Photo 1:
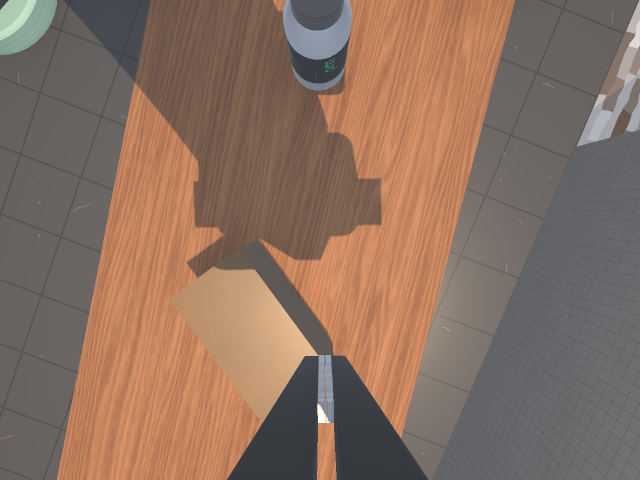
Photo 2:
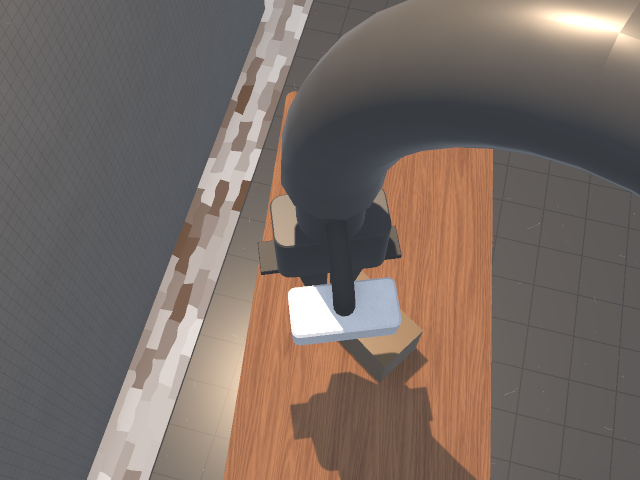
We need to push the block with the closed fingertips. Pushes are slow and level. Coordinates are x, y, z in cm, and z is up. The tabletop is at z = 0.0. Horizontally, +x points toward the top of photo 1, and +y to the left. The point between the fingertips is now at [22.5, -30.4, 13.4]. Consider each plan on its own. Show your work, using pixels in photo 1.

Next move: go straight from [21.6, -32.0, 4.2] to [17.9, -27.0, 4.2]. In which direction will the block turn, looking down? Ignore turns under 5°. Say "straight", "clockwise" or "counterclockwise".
Center of mass: [261, 323]
Path: [349, 322] to [273, 376]
Looking along the push, its line passes 3.2 cm left of the center of mass.
Pushing on the left turns it clockwise.
Answer: clockwise

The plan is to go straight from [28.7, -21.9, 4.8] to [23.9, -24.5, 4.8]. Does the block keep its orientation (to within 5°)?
Center of mass: [261, 323]
Path: [189, 214] to [231, 289]
Looking along the push, its line passes 0.1 cm right of the center of mass.
That leaves almost no lever to turn it.
Answer: Yes

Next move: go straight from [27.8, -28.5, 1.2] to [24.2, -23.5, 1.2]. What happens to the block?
Center of mass: [261, 323]
Path: [298, 225] to [231, 274]
Looking along the push, its line passes 4.0 cm right of the center of mass.
Pushing on the right turns it counterclockwise.
Answer: It slides, and turns counterclockwise by about 35° (seen from above).

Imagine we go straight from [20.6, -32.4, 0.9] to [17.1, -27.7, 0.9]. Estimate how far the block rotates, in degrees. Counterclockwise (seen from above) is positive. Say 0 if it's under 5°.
Center of mass: [261, 323]
Path: [350, 322] to [289, 367]
Looking along the push, its line passes 4.3 cm left of the center of mass.
Pushing on the left turns it clockwise.
Answer: -44

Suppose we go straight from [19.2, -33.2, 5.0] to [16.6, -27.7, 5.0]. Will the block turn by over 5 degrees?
Center of mass: [261, 323]
Path: [368, 362] to [282, 401]
Looking along the push, its line passes 4.8 cm left of the center of mass.
Pushing on the left turns it clockwise.
Answer: Yes.

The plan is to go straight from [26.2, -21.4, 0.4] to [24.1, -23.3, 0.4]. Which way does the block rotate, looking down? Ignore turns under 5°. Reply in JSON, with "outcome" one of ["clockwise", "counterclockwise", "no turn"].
Center of mass: [261, 323]
Path: [205, 247] to [230, 275]
Looking along the push, its line passes 0.1 cm right of the center of mass.
That leaves almost no lever to turn it.
Answer: {"outcome": "no turn"}
